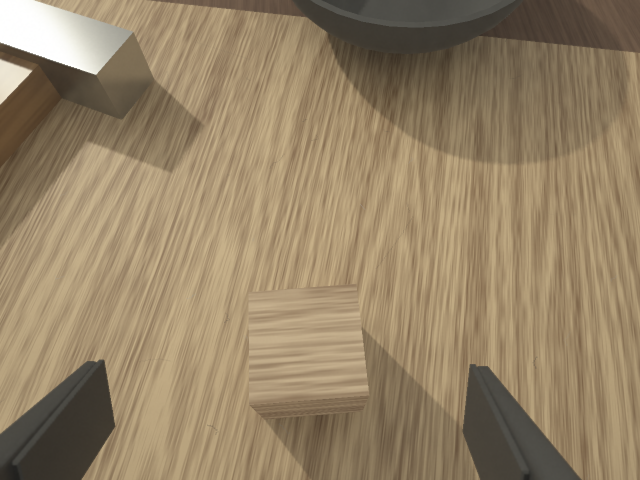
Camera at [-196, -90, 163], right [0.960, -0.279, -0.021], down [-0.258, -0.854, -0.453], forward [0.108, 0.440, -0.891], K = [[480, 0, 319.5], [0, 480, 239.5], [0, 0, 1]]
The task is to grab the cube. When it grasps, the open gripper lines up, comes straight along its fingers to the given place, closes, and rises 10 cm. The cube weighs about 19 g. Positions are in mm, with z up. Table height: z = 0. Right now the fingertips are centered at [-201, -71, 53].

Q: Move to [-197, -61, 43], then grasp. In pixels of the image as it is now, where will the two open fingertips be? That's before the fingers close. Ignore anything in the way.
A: [140, 357] and [453, 360]

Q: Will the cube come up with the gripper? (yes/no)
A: no
